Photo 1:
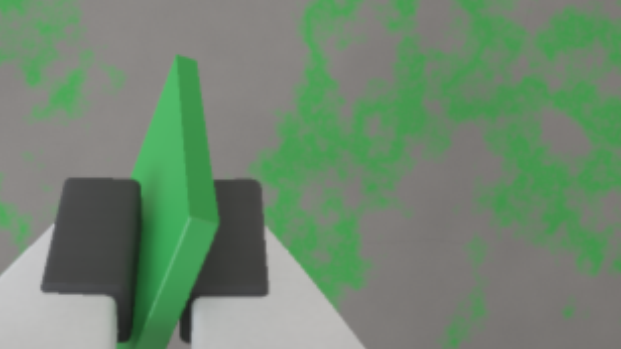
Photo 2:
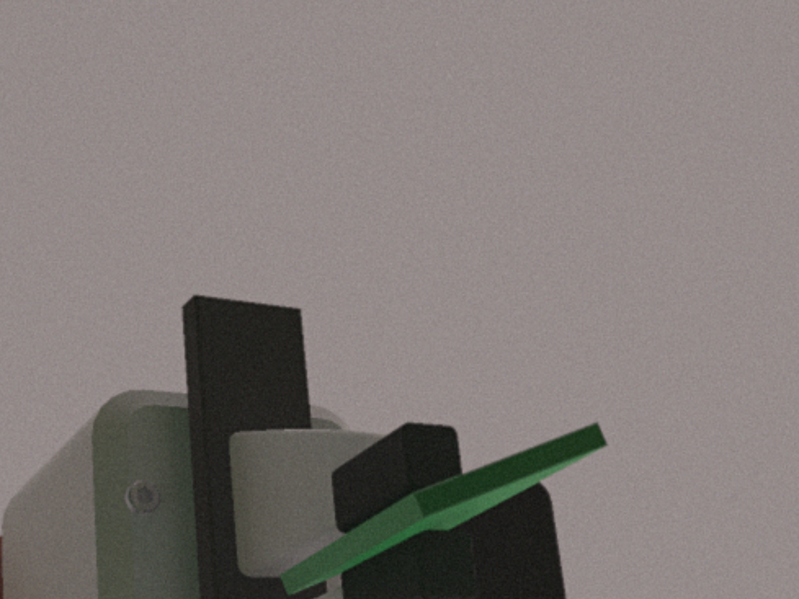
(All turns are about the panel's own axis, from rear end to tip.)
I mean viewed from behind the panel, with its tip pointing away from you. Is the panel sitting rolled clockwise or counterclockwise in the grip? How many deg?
19.7° clockwise
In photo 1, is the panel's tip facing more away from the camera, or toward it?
away
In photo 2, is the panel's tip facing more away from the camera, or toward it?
toward
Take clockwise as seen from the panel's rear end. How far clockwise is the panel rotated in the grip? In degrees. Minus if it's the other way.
19.7
